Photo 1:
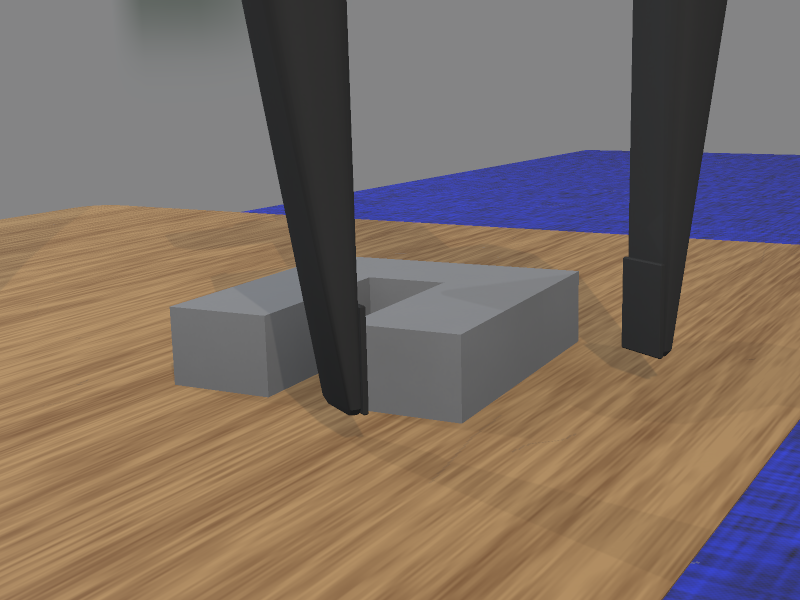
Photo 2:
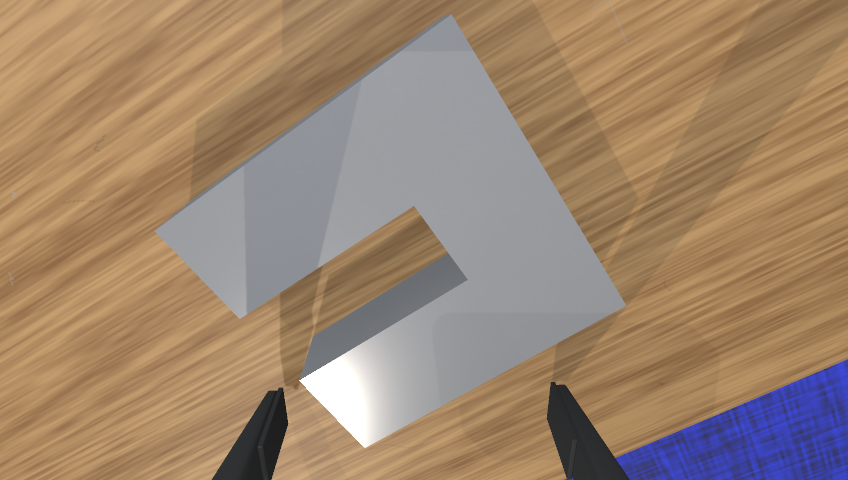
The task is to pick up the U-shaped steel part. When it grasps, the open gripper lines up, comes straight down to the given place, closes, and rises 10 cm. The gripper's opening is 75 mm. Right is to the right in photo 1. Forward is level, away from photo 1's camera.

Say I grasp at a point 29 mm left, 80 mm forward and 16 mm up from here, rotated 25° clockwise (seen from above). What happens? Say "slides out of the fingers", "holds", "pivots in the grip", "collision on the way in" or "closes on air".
closes on air
